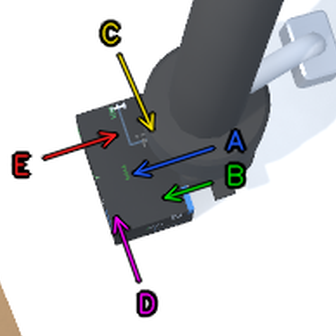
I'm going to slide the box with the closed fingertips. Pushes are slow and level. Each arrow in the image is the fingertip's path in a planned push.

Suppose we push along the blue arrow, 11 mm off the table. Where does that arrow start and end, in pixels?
From (212, 148) to (135, 173)

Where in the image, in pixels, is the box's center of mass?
(134, 169)

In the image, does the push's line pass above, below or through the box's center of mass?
Through it

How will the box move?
It slides along with almost no turn.
